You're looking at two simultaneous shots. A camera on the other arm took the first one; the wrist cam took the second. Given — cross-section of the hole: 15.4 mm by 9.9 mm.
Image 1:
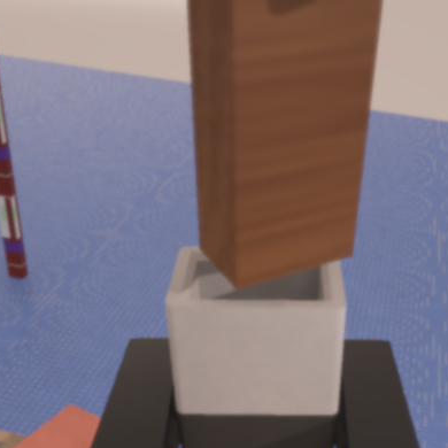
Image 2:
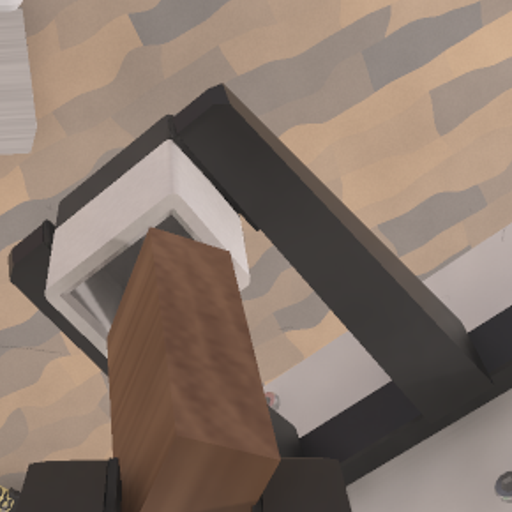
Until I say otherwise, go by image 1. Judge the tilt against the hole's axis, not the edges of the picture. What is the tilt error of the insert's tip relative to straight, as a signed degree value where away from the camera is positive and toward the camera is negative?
+4°
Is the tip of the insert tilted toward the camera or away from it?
away
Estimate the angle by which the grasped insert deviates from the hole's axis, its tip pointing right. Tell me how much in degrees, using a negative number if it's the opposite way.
-1
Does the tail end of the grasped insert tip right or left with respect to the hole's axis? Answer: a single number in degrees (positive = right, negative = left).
1
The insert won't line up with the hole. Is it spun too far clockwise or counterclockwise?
It's spun 30° too far counterclockwise.
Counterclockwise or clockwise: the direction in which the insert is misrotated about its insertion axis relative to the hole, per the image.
counterclockwise
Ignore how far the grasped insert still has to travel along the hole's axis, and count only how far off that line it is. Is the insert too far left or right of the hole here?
right
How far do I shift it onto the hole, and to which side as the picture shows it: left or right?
2.2 mm to the left
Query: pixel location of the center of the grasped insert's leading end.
(276, 252)
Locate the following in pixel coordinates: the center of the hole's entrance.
(257, 274)
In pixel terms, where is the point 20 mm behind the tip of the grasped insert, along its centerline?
(282, 69)
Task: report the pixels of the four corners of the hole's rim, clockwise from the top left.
(196, 254), (320, 255), (324, 297), (187, 296)
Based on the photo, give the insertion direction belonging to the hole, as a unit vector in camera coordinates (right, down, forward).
[-0.01, 0.82, 0.58]
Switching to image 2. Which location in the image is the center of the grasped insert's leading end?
(166, 295)
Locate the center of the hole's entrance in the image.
(147, 287)
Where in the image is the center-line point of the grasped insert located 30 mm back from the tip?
(191, 471)
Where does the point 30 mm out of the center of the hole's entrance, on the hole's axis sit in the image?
(148, 448)
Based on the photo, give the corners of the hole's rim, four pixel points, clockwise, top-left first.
(69, 296), (171, 217), (226, 279), (125, 351)
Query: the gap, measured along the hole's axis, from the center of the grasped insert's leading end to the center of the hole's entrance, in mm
3.3 mm
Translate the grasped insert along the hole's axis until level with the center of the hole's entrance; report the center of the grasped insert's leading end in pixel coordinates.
(166, 281)
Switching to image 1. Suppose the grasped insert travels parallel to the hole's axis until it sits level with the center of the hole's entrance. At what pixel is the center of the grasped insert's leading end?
(275, 278)
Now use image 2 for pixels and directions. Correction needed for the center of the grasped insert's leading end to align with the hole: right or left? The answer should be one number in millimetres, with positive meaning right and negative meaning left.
-2.1
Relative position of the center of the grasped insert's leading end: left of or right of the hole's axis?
Right
